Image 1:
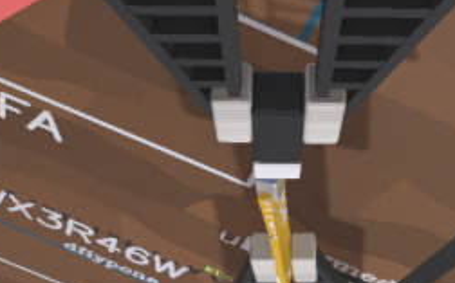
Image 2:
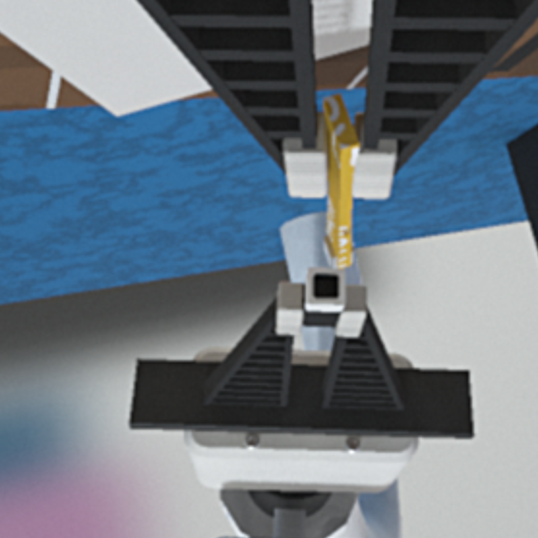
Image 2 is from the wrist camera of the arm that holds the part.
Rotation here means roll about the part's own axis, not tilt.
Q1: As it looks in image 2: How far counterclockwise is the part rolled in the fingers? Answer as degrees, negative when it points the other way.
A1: 19
